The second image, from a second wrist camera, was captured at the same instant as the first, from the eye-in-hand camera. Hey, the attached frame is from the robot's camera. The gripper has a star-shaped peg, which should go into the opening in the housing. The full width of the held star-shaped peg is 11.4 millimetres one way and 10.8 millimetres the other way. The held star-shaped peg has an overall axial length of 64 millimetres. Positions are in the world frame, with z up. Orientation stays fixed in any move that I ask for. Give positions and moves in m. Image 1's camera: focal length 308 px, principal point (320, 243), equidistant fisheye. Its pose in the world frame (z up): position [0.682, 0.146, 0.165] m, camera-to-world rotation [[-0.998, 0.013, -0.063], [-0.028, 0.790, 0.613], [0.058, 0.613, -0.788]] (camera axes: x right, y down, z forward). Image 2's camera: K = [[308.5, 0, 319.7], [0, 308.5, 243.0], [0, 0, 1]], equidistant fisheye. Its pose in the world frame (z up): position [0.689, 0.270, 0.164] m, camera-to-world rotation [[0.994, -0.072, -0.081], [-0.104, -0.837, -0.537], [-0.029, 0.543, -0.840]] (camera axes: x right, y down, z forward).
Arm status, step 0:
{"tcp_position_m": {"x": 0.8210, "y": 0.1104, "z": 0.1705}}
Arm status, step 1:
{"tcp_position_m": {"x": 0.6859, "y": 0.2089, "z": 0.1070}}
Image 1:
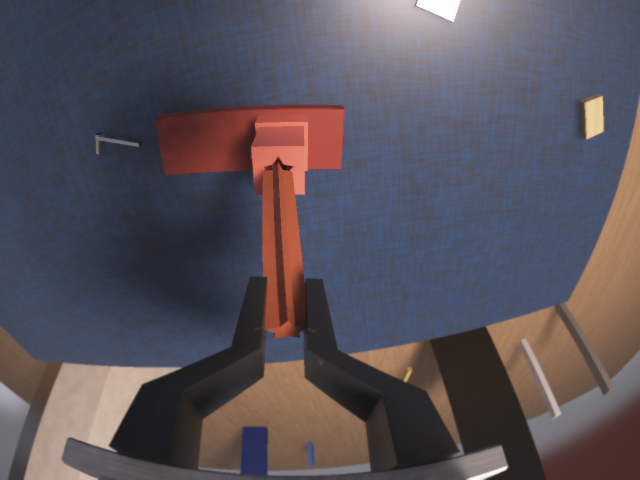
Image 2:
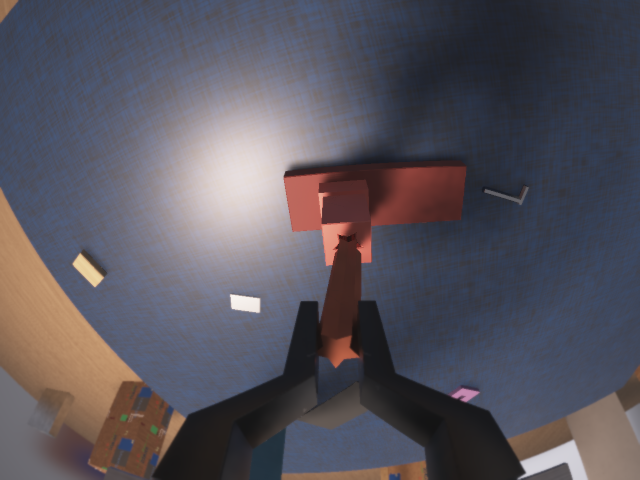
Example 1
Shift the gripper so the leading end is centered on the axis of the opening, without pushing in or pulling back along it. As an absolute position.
{"x": 0.6858, "y": 0.2090, "z": 0.1070}
